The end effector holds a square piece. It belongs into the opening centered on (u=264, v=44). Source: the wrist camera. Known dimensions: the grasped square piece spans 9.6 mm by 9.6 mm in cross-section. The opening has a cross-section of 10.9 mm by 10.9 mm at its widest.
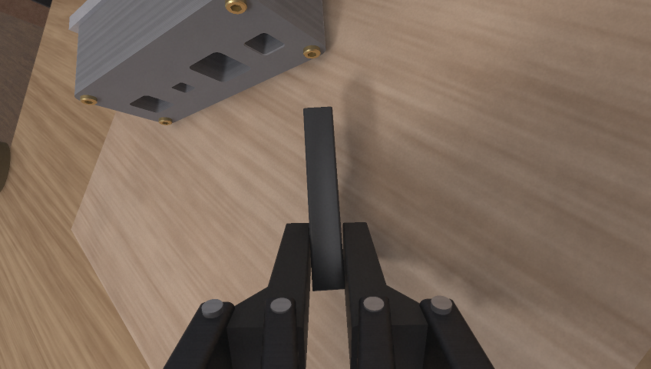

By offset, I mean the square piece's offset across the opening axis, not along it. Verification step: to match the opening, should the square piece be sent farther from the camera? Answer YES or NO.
YES

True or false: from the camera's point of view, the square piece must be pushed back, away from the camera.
True

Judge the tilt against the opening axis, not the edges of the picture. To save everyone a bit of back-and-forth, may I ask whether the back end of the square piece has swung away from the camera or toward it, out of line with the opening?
Toward

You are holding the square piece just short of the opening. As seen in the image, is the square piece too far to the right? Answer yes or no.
Yes

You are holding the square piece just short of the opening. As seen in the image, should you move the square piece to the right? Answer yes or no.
No

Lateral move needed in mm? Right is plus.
-17.5 mm
